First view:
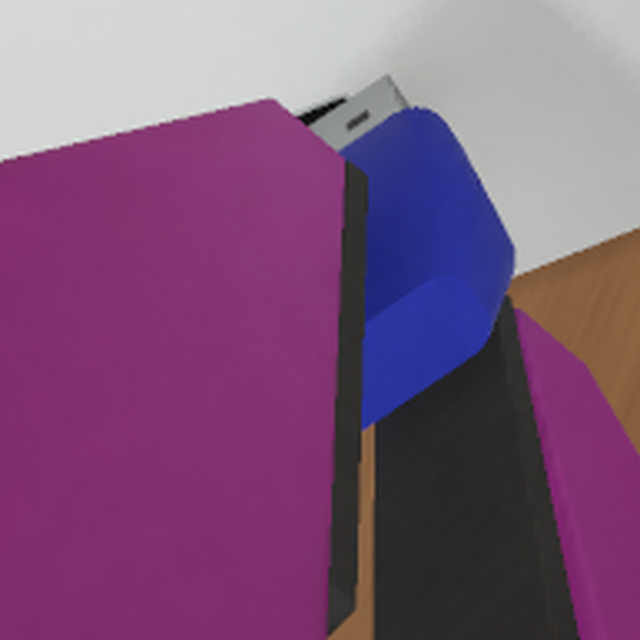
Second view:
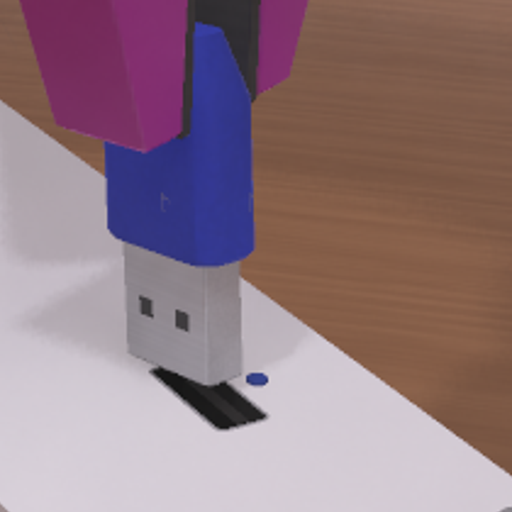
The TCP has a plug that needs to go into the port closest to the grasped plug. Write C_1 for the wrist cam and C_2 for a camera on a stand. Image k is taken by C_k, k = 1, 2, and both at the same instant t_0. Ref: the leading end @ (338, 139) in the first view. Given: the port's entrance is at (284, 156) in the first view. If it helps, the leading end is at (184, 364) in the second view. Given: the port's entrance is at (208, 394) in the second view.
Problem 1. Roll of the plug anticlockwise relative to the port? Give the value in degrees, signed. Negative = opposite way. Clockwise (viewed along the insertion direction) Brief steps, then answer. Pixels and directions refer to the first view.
Across its leading end, its midline runs from (272, 184) to (403, 95)
Matched to the port, that would run from (265, 172) to (409, 107)
So it's rolled about 10° anticlockwise
So: 10

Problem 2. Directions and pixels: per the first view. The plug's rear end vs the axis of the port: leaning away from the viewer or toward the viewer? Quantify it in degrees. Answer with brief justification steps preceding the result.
Leading end at (338, 139)
30 mm back along its center line: (383, 330)
If it were straight, that would be at (318, 357)
The difference has a component of 33.5 px toward the viewer
At about 17.73 px/mm, that's 33.5 / 17.73 = 1.9 mm
Its rear end leans asin(1.9 / 30) = 4° that way, so its leading end points away from the viewer
So: Toward, 4 degrees

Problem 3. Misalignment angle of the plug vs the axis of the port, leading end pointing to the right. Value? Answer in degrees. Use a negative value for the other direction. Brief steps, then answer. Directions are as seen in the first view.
Leading end at (338, 139)
30 mm back along its center line: (383, 330)
If it were straight, that would be at (318, 357)
The difference has a component of 60.9 px to the right
At about 19.06 px/mm, that's 60.9 / 19.06 = 3.2 mm
Its rear end leans asin(3.2 / 30) = 6° that way, so its leading end points to the left
So: -6

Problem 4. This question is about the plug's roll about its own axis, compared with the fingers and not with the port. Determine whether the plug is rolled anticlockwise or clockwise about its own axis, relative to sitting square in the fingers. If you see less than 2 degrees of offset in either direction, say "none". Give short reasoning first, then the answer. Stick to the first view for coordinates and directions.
Across its leading end, its midline runs from (272, 184) to (403, 95)
Square in the fingers, that would run from (285, 198) to (390, 81)
So it's rolled about 15° clockwise
So: Clockwise

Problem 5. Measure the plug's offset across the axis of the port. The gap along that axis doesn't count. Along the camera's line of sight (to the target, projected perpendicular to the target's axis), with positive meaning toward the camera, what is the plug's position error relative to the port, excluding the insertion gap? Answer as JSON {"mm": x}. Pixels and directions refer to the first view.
{"mm": 2.3}

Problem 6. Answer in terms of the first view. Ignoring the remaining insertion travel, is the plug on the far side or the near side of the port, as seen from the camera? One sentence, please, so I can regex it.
It is on the near side.
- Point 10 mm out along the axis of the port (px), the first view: (273, 213)
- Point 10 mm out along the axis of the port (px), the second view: (211, 296)
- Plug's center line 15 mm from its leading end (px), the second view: (179, 213)
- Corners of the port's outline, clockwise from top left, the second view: (150, 371), (196, 359), (268, 418), (219, 431)
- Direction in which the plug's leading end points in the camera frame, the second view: [0.04, 0.98, 0.19]
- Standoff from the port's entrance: 0.9 mm
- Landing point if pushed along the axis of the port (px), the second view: (184, 373)
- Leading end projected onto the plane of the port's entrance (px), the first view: (338, 135)

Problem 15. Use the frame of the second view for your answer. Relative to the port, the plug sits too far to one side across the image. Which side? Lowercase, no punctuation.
left
